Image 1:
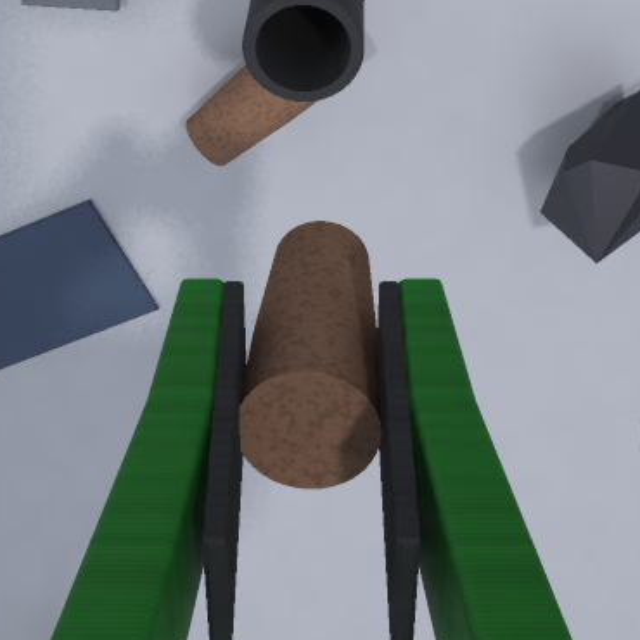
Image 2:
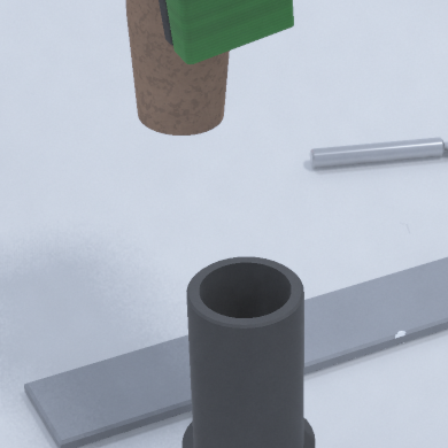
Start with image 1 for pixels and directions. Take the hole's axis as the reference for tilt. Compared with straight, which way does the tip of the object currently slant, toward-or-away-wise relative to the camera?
Away from the camera
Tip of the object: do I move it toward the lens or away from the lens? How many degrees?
Toward the lens, 2°
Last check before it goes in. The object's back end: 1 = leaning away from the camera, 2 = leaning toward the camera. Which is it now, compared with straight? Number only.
2
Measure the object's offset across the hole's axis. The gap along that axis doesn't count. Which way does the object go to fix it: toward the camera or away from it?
Toward the camera, 11.7 mm.
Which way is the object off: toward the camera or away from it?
Away from the camera, 11.7 mm.
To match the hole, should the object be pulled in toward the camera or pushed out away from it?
Pulled in
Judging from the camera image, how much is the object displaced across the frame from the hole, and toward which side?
4.8 mm toward the right
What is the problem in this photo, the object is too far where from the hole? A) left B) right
B
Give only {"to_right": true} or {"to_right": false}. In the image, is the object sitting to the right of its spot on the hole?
{"to_right": true}
